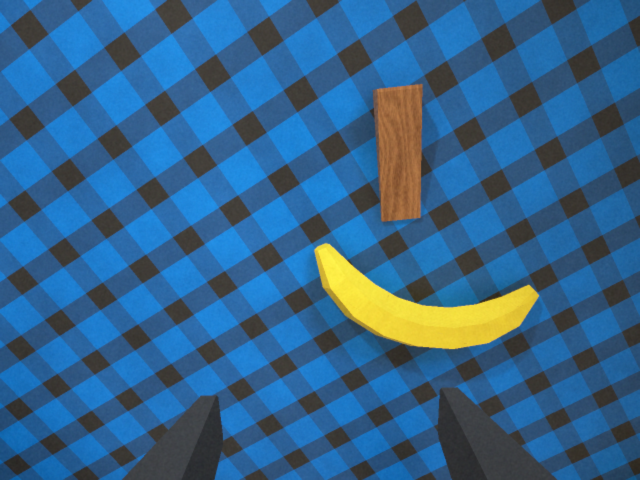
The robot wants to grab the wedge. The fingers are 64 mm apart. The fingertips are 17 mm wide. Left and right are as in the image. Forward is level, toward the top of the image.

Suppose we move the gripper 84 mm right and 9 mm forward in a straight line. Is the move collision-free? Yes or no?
Yes
